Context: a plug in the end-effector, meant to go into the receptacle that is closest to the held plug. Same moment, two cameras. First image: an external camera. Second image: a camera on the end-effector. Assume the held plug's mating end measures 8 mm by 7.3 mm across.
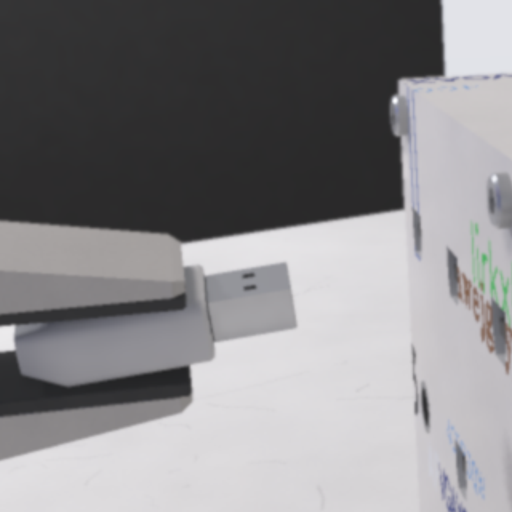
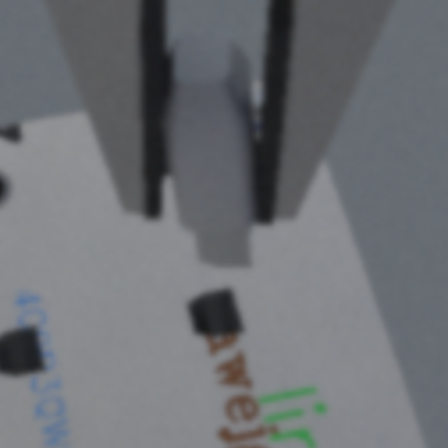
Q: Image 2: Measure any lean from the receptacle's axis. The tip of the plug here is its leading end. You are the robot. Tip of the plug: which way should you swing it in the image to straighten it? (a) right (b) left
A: b
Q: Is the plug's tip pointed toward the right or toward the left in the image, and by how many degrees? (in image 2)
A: Toward the right, 6°
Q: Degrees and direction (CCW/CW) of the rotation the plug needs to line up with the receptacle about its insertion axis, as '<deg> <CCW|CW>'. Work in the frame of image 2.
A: 15 CCW
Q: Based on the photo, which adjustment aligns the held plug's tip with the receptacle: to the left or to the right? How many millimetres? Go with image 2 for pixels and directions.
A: Left, 1.1 mm
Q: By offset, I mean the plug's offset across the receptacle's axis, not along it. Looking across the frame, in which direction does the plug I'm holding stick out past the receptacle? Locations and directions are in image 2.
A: To the right.
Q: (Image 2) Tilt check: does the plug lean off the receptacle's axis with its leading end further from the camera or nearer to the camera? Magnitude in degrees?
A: Nearer, 1°
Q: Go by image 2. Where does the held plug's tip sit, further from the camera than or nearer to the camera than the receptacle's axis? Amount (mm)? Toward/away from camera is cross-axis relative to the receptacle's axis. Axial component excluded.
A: Nearer, 3.5 mm
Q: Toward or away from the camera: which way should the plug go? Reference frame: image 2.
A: Away from the camera
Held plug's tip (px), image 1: [292, 296]
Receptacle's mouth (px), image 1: [453, 276]
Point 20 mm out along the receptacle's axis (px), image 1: [319, 288]
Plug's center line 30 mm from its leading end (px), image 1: [81, 333]
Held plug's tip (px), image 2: [226, 245]
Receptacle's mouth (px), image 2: [214, 314]
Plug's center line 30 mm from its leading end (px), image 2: [207, 103]
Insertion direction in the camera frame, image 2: [0.01, 0.51, 0.86]
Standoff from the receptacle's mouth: 24.2 mm
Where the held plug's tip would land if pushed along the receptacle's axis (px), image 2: [220, 334]
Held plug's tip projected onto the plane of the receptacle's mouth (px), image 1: [457, 281]
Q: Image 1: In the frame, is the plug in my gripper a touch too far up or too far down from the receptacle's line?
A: down
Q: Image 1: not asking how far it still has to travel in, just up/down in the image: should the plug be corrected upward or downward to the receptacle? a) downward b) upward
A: b
